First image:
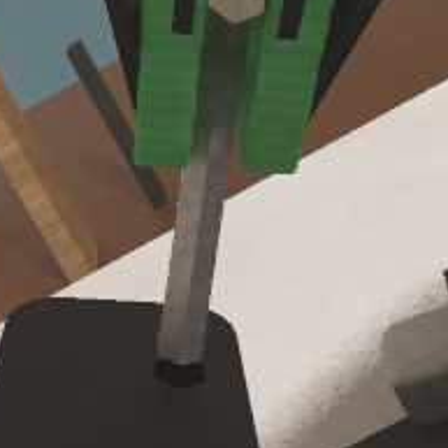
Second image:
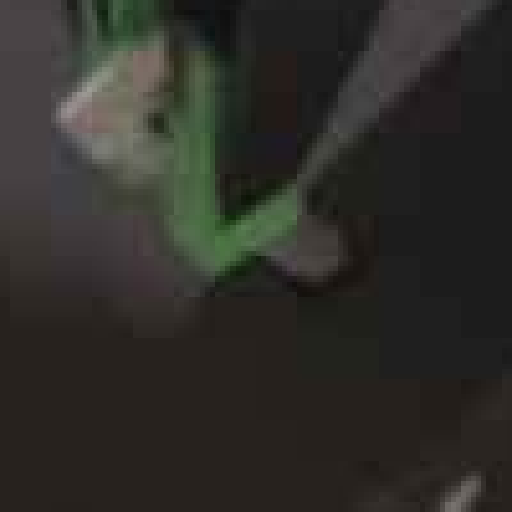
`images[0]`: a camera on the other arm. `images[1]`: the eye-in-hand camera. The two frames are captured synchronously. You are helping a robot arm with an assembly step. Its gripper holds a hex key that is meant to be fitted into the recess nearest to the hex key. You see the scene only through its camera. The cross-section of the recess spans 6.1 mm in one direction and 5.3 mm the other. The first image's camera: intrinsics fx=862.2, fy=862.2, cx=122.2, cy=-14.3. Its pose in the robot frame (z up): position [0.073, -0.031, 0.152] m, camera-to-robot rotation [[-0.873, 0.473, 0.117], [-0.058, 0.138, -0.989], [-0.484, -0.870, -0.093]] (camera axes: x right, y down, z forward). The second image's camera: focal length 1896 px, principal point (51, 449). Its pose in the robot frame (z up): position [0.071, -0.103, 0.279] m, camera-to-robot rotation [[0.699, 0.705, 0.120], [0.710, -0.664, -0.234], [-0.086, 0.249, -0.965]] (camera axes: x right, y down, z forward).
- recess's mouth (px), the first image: (179, 371)
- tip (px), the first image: (179, 353)
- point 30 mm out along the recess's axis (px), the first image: (197, 95)
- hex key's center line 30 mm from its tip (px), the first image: (219, 70)
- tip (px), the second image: (319, 254)
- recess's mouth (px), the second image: (316, 270)
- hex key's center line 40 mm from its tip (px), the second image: (98, 107)
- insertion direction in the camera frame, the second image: [0.44, 0.16, 0.88]
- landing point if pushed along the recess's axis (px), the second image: (328, 262)
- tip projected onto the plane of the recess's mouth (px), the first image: (177, 378)
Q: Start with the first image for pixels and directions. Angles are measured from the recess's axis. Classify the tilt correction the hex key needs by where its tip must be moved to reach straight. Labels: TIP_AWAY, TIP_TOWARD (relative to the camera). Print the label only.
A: TIP_AWAY
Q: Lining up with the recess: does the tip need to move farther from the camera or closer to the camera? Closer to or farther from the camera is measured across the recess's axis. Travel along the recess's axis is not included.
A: farther
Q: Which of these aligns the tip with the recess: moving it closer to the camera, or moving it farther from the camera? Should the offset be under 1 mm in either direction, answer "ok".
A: farther
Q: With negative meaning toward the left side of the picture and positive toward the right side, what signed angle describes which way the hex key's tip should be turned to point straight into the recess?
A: +4°
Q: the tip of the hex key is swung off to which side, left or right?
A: left
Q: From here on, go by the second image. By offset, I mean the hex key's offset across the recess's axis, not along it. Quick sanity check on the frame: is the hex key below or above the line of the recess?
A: Above
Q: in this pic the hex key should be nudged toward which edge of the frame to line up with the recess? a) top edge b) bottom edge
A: b
